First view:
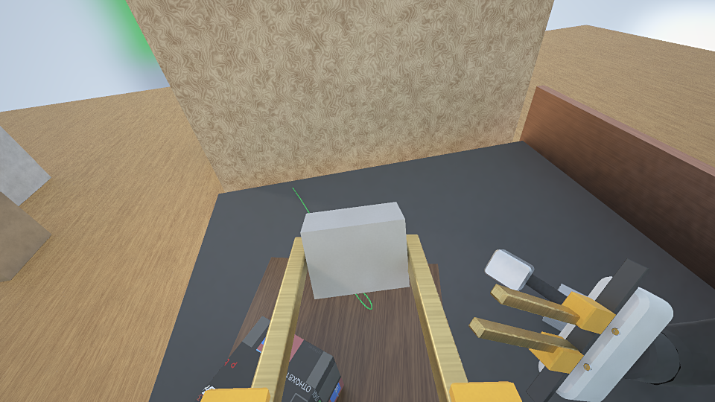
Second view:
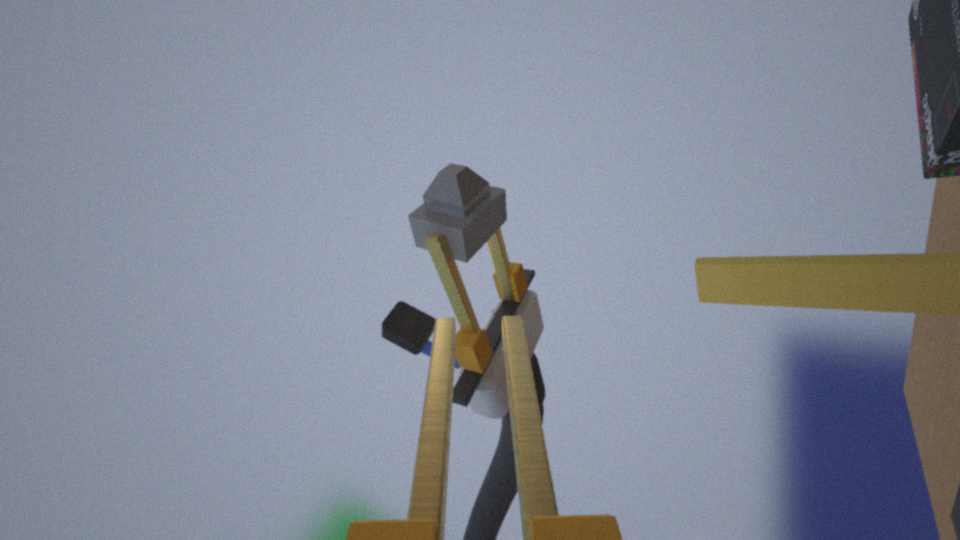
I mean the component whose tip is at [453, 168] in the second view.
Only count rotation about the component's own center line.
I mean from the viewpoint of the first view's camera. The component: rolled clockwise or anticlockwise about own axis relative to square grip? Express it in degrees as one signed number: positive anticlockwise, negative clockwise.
6
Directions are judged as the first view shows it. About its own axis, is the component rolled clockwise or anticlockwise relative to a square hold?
anticlockwise
